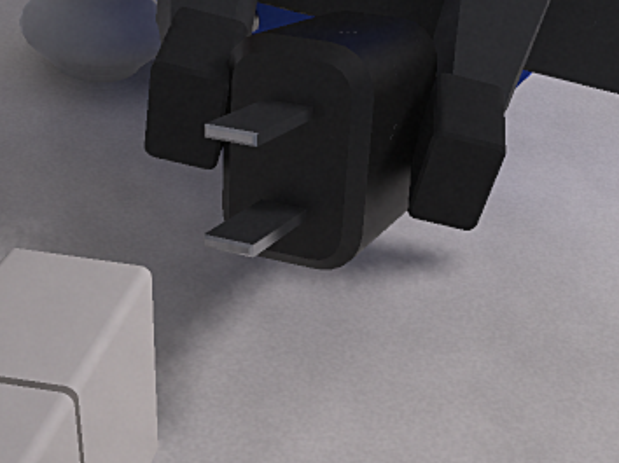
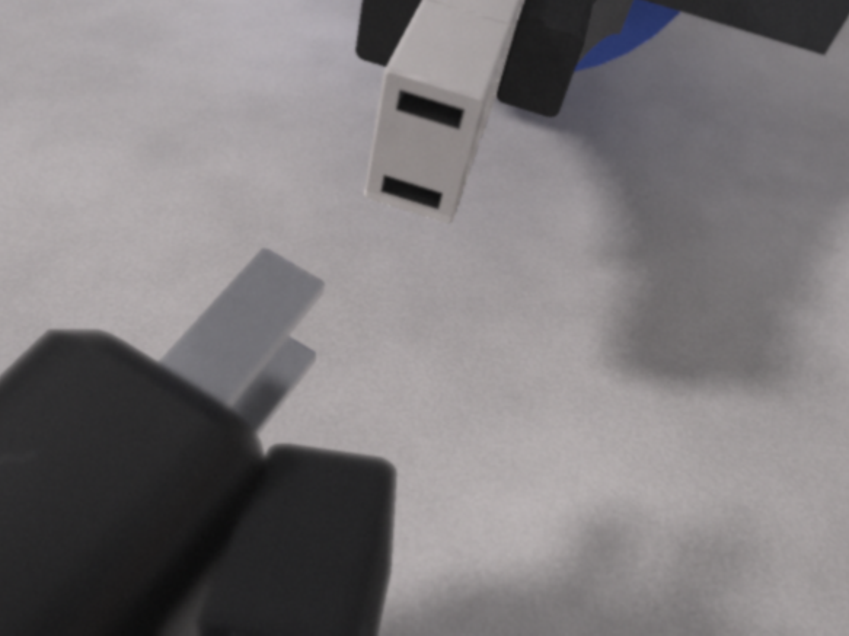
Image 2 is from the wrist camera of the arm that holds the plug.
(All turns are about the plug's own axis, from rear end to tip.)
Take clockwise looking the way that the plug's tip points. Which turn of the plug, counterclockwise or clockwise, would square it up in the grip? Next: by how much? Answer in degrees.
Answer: Counterclockwise, 10°
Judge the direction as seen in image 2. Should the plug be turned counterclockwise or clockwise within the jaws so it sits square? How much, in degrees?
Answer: Counterclockwise, 10°
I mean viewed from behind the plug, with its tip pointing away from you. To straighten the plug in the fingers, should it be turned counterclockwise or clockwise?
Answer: Counterclockwise
